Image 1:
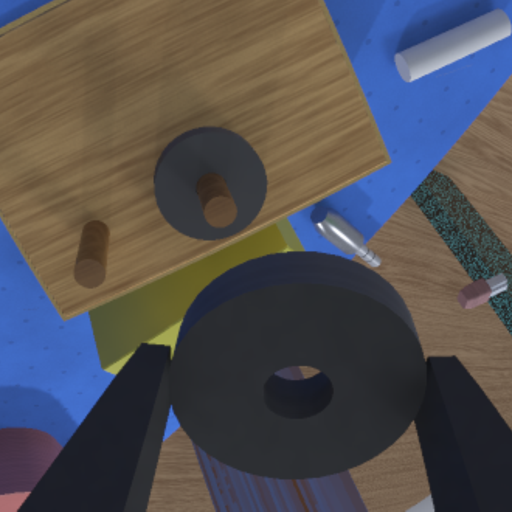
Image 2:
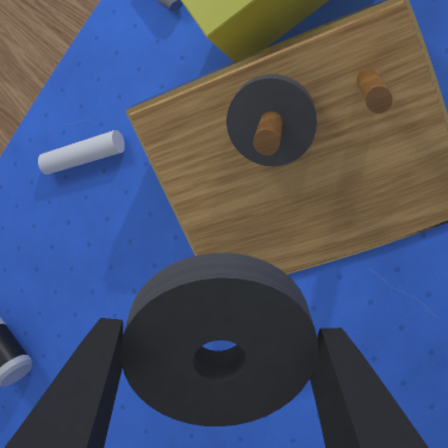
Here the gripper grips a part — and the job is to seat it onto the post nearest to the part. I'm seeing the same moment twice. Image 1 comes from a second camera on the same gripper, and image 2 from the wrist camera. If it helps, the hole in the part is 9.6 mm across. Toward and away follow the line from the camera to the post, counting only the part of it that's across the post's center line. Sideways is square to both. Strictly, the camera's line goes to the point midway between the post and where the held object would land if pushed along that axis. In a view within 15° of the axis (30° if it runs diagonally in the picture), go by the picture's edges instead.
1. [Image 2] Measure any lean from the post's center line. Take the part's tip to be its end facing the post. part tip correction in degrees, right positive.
11
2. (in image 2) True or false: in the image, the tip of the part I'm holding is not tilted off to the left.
False
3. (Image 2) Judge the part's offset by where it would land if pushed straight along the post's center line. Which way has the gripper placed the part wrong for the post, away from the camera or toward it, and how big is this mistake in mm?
Away from the camera, 8.3 mm.
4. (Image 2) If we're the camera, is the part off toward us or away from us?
away from us
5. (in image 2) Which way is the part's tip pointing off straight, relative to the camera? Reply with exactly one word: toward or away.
away
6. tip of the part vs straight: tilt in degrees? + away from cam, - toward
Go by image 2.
+6°
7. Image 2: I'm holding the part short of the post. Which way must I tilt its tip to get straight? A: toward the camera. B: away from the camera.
A
